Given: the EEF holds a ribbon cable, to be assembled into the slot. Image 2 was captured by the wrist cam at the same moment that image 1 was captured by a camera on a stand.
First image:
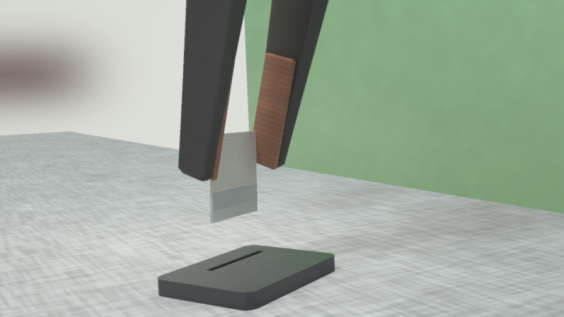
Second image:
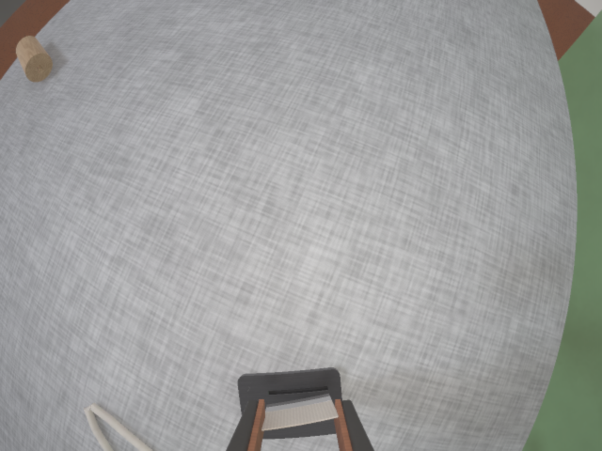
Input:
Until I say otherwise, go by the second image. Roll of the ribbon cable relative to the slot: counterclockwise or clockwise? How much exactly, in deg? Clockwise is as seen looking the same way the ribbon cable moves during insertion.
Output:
counterclockwise, 6°

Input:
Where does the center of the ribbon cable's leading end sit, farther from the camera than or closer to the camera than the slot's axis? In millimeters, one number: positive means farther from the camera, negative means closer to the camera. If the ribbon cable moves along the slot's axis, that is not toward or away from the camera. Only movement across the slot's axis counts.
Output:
0.2

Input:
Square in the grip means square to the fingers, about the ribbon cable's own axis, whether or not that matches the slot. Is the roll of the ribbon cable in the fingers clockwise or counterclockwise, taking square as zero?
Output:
counterclockwise

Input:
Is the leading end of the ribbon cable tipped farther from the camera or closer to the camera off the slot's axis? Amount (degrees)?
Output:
closer, 1°

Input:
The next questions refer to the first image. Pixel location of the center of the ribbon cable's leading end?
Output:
(235, 216)

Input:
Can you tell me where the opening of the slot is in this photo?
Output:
(236, 260)

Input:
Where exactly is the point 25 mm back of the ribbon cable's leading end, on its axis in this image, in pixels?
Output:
(234, 143)

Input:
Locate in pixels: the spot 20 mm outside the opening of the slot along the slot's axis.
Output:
(234, 202)

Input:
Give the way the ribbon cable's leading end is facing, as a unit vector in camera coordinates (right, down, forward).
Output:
[0.01, 1.00, 0.09]

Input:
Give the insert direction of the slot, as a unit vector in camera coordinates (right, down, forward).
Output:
[0.04, 0.99, 0.11]

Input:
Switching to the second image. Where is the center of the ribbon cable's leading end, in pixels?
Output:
(298, 400)

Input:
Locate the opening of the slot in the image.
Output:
(298, 391)

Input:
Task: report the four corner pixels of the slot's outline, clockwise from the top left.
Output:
(268, 391), (327, 386), (327, 390), (269, 394)

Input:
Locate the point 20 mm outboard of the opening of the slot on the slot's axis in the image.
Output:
(297, 403)

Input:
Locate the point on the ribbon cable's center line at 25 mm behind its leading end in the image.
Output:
(299, 420)

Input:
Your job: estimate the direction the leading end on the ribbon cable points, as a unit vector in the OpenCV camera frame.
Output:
[-0.04, 0.25, 0.97]

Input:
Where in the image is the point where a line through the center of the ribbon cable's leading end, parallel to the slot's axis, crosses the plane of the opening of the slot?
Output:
(298, 391)

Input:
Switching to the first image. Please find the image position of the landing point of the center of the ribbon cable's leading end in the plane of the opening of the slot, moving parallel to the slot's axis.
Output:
(236, 260)
